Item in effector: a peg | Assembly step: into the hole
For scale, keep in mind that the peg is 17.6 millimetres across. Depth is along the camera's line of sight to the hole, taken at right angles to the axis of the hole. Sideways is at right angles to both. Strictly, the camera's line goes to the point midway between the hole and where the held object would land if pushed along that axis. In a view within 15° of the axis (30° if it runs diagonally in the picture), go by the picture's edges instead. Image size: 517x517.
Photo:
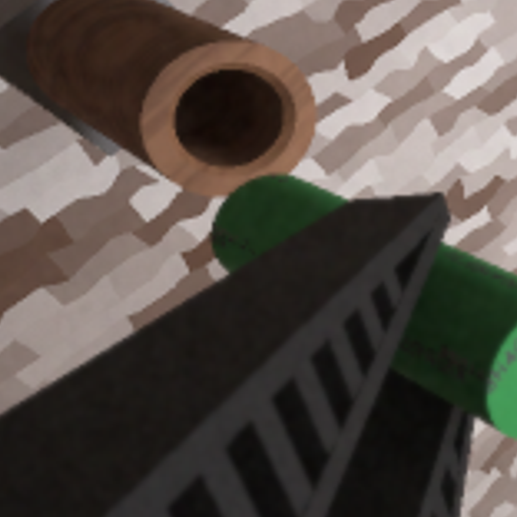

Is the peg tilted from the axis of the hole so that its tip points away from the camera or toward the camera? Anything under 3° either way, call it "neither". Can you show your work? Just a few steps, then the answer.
If it were straight, the peg would be seen about 30° from end-on
It's seen about 32° from end-on
Its tail end leans 32 - 30 = 2° away from the camera, so its tip points toward the camera
=> neither
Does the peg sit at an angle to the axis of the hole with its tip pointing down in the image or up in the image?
Down
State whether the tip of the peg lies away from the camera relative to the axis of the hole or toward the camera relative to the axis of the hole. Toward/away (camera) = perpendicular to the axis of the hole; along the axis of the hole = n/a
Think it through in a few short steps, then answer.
Tip at (271, 227), hole at (234, 120)
Gap along the axis ≈ 35.9 mm
Pushed straight in, it lands at (180, 168)
Its miss has a component of 12.2 px toward the camera
Scale that way ≈ 5.69 px/mm
Offset = 12.2 / 5.69 = 2.1 mm
=> Toward
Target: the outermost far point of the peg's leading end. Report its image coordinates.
(315, 251)
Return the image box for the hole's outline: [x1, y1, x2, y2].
[177, 71, 287, 169]
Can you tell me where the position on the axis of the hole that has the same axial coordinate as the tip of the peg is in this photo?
(330, 171)
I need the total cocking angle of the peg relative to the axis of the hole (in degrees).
4
